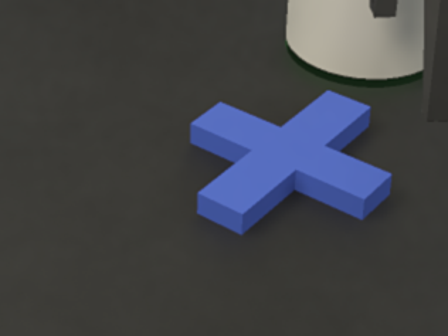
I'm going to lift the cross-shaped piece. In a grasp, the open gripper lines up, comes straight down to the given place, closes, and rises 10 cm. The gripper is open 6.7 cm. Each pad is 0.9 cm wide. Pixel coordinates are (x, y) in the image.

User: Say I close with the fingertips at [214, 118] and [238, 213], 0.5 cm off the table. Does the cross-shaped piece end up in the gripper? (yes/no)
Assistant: no
